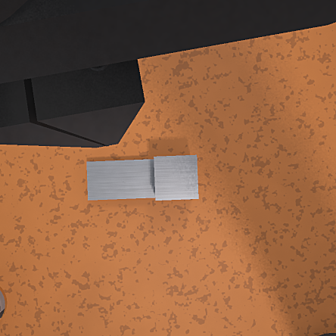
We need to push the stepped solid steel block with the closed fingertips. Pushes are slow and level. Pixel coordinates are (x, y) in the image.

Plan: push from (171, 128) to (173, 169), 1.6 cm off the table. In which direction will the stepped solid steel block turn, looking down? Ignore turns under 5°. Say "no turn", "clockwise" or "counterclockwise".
clockwise
